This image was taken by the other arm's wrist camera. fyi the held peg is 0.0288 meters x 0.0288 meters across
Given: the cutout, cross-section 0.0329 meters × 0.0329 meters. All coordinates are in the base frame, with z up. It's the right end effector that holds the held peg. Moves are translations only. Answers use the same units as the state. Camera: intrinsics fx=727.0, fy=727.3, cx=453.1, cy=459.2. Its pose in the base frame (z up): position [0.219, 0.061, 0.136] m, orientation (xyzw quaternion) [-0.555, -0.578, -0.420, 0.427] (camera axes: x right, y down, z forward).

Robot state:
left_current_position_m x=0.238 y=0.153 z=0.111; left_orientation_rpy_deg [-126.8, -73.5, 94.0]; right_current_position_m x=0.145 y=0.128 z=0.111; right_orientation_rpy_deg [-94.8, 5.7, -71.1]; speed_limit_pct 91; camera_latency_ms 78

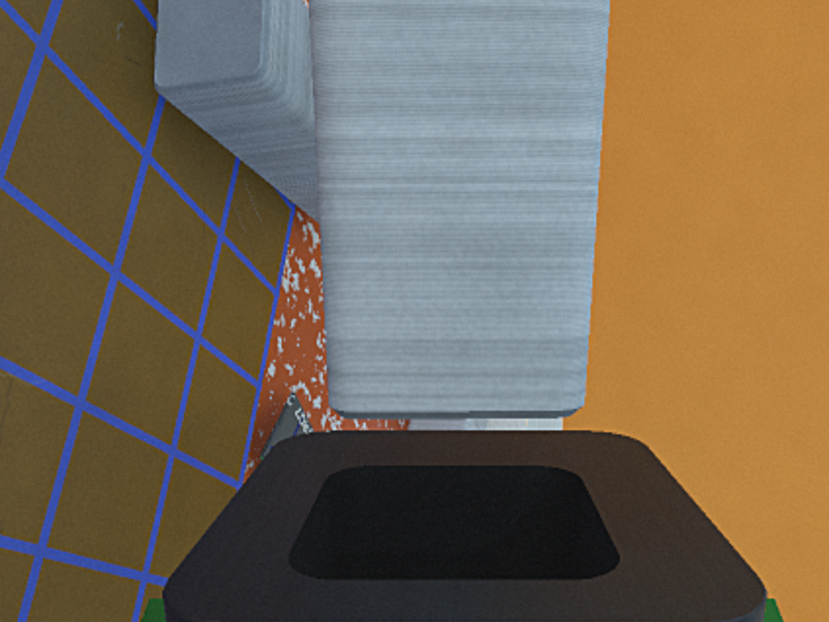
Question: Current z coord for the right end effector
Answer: 0.111 m
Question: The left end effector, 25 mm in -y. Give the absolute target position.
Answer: x=0.238 y=0.128 z=0.111
